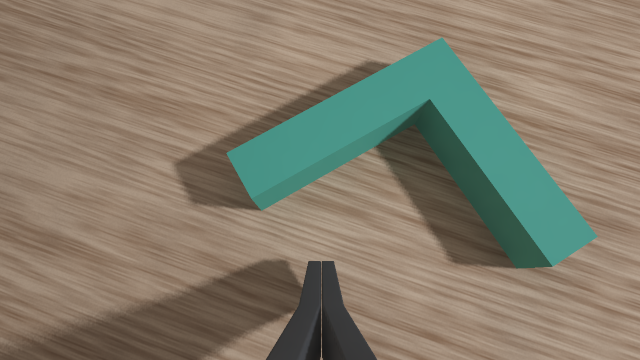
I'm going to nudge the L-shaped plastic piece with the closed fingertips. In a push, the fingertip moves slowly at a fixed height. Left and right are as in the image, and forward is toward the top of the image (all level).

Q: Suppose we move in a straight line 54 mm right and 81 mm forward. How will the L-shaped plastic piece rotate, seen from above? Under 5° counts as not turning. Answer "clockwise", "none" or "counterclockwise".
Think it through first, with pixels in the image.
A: The push goes from [321, 283] to [443, 90].
In the image, it goes mostly up.
The center of mass is at [410, 145].
The push's line passes through the center of mass.
Pushing up, through the center of mass, slides it with almost no turn.
Answer: none
